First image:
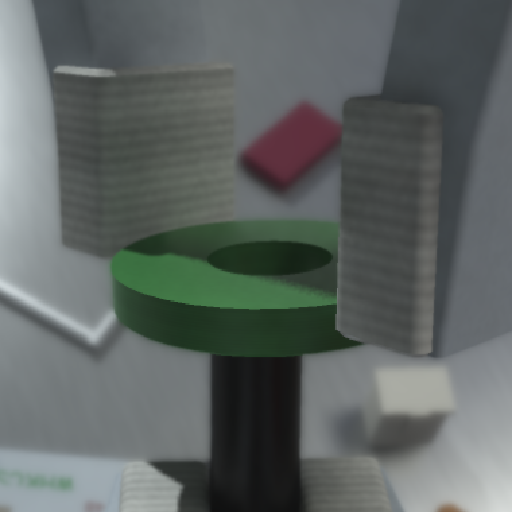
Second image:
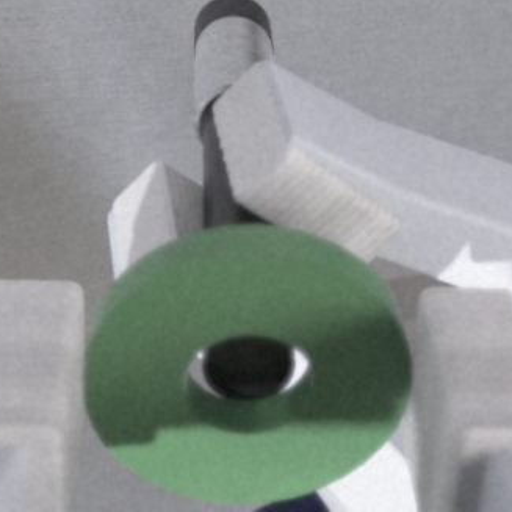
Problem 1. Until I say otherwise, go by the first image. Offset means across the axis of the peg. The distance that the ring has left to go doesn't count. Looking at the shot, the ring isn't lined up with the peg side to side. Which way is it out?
Right

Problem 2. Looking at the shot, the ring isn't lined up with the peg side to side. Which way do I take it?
Left

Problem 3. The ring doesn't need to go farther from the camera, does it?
No, it doesn't.

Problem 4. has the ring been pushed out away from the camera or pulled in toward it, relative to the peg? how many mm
pushed out away from the camera, 1.7 mm

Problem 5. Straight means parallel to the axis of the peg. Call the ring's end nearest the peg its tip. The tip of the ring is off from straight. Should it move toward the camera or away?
toward

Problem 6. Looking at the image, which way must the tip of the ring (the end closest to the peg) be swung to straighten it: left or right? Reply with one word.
left
